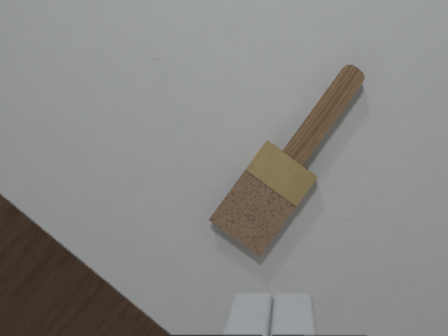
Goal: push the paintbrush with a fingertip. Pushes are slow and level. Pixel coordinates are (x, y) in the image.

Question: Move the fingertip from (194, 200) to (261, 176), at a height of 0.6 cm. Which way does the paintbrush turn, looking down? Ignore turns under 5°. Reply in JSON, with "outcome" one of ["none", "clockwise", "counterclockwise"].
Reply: {"outcome": "counterclockwise"}
